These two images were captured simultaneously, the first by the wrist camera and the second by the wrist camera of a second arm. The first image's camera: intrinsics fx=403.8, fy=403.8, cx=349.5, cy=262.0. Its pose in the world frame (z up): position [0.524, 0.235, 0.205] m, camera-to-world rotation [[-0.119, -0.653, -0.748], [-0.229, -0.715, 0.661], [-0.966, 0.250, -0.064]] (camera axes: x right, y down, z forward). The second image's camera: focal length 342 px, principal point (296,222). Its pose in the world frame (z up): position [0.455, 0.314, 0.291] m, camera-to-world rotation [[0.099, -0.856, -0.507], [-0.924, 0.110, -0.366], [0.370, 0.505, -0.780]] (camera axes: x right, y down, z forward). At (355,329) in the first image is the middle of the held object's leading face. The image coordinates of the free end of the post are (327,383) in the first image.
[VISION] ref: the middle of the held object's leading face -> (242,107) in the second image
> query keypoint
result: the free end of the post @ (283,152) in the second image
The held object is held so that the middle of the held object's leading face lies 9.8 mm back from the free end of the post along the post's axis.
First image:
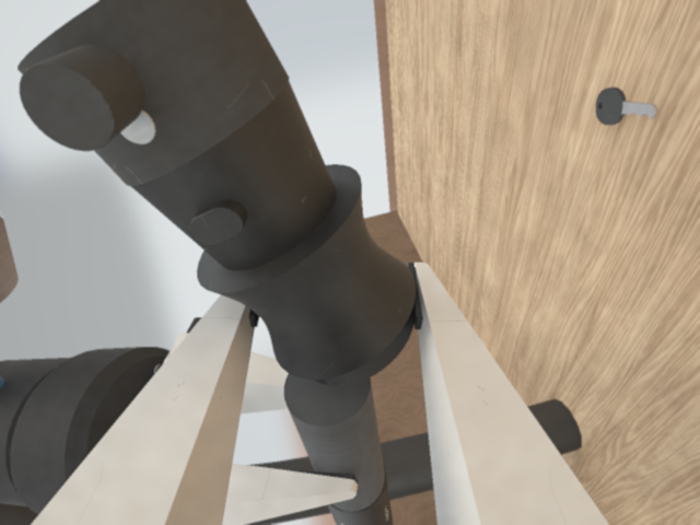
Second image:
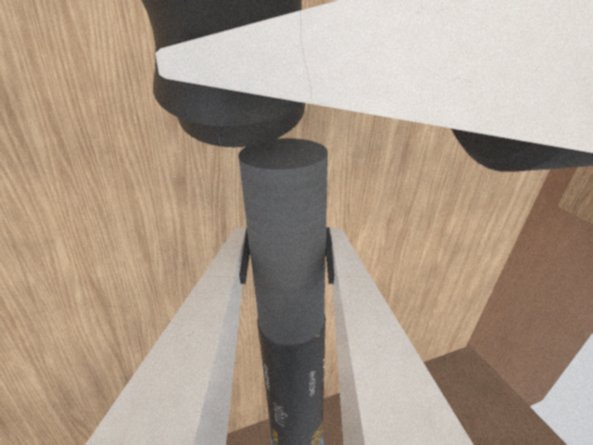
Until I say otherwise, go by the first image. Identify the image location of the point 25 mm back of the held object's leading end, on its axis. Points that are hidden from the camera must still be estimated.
(306,262)
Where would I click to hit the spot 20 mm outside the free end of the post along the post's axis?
(313,335)
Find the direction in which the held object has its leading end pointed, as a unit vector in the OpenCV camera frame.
[0.45, 0.70, 0.56]
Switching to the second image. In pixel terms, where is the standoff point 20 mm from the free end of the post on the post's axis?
(278,66)
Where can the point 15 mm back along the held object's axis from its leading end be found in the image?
(232,48)
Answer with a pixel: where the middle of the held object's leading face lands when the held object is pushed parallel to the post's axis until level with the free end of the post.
(246,144)
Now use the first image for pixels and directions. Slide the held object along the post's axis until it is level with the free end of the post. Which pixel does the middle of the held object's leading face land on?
(359,352)
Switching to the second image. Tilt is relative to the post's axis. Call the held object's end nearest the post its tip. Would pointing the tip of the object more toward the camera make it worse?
No
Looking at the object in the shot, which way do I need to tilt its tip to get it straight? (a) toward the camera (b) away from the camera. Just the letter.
a
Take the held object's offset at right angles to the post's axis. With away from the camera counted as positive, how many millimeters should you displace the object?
-8.1 mm
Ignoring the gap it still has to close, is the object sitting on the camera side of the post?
No
